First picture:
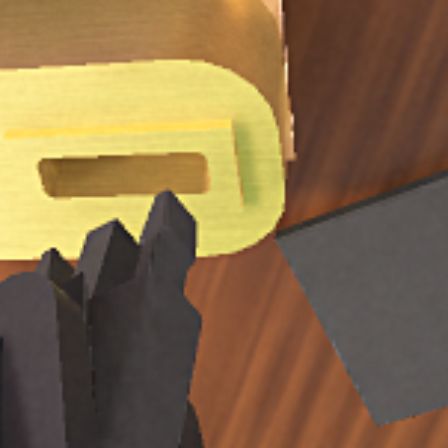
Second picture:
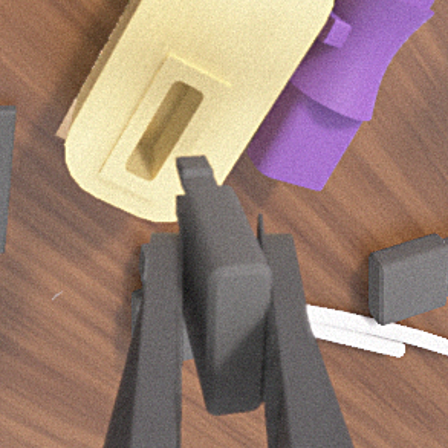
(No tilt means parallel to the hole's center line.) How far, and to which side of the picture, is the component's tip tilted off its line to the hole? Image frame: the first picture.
4° to the right

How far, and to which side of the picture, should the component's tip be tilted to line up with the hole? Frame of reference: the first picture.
4° to the left

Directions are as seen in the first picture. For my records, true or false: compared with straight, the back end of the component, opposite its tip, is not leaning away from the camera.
True

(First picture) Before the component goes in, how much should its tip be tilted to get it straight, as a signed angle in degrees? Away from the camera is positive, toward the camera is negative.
-5°

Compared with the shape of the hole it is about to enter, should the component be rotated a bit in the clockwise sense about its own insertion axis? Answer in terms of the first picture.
Yes

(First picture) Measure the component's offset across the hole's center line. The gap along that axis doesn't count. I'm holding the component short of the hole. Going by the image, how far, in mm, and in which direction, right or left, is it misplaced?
0.8 mm, right

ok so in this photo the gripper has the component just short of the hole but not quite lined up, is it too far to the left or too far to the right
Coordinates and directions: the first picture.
too far to the right

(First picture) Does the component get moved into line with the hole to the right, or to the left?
left

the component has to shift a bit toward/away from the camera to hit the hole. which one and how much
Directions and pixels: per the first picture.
away, 7.5 mm

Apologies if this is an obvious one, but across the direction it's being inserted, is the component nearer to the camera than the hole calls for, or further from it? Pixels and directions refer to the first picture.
nearer

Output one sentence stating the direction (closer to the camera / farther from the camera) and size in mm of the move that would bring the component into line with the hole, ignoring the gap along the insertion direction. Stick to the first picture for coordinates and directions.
Move it 7.5 mm farther from the camera.
